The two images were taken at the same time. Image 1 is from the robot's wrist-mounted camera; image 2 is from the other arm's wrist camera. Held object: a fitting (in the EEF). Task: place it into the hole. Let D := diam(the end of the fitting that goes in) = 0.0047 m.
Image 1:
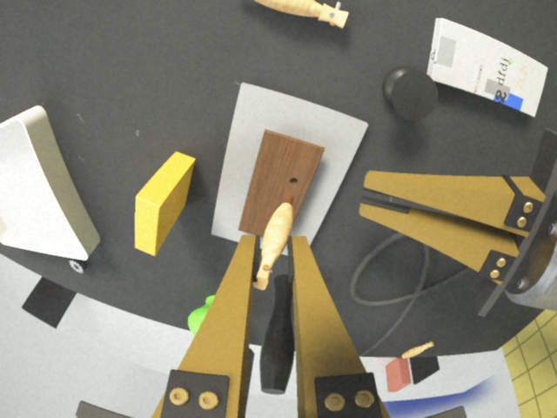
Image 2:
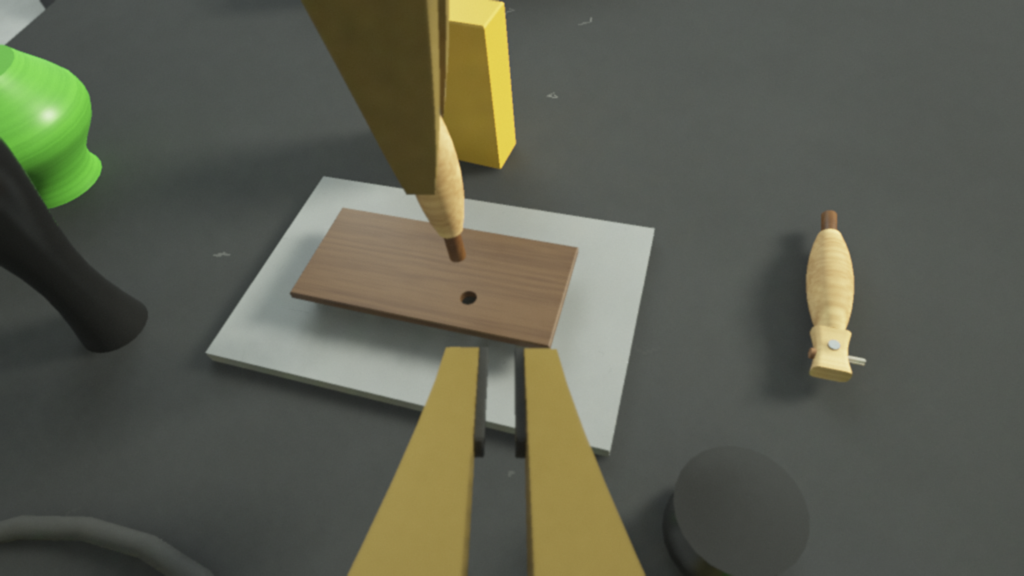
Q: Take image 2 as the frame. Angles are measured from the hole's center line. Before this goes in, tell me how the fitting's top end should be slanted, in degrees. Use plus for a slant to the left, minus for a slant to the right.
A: -3°
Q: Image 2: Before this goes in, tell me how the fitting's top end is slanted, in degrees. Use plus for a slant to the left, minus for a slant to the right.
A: +3°
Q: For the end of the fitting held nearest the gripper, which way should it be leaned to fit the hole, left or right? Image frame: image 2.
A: right
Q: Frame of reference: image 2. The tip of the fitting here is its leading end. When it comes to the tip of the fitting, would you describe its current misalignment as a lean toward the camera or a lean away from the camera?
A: Toward
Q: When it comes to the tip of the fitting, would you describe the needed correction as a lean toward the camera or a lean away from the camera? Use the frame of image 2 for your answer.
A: Away
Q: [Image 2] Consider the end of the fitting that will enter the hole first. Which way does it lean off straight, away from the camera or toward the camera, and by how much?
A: Toward the camera, 10°
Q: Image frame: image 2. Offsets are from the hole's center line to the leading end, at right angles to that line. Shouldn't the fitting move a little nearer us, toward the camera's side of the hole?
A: Yes
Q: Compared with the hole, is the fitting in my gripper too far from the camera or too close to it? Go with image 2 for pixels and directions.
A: It's too far from the camera.
